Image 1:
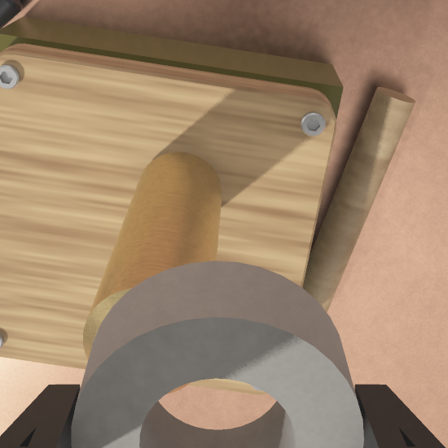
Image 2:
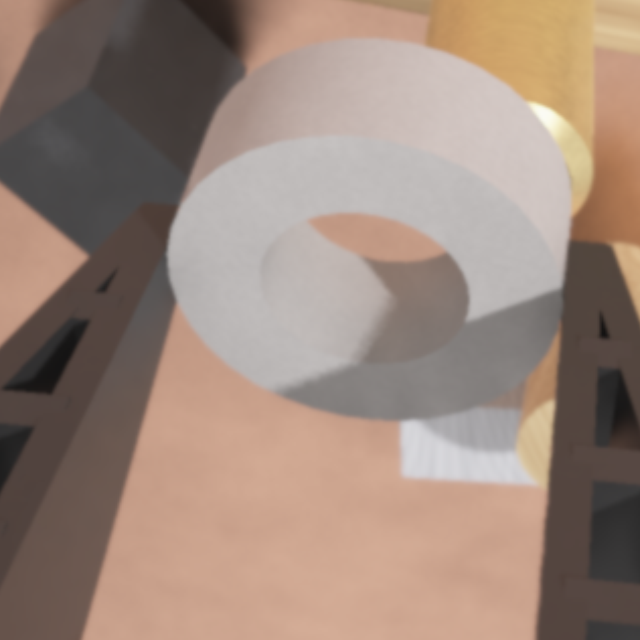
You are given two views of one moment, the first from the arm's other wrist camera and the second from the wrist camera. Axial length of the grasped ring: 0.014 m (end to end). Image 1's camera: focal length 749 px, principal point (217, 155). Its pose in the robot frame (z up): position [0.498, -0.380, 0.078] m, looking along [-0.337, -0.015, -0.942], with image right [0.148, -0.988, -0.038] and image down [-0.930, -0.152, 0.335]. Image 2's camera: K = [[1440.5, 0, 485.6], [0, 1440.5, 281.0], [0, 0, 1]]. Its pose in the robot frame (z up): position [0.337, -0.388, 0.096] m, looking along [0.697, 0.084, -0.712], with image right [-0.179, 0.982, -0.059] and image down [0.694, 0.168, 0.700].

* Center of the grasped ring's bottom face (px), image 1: (217, 374)
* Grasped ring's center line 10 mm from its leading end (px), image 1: (217, 420)
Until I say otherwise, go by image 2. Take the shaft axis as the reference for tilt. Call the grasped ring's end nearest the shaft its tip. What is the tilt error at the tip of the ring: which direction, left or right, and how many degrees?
Right, 2°
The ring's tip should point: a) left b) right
a
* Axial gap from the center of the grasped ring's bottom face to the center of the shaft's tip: 3 mm
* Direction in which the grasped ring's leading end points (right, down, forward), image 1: [0.00, -0.34, 0.94]
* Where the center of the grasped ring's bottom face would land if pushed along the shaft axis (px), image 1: (218, 360)
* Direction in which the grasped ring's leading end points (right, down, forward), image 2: [0.10, -0.70, 0.71]
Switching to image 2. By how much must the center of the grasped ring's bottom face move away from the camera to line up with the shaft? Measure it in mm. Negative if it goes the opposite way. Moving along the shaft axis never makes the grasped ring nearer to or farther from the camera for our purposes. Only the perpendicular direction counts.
0
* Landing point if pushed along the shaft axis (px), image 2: (390, 168)
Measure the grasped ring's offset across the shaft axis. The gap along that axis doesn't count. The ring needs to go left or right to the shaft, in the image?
Right
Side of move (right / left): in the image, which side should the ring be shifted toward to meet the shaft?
Right
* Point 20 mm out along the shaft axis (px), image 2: (486, 326)
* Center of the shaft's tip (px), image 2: (498, 184)
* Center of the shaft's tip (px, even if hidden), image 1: (144, 351)
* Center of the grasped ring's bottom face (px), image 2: (387, 190)
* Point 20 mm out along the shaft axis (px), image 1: (123, 445)
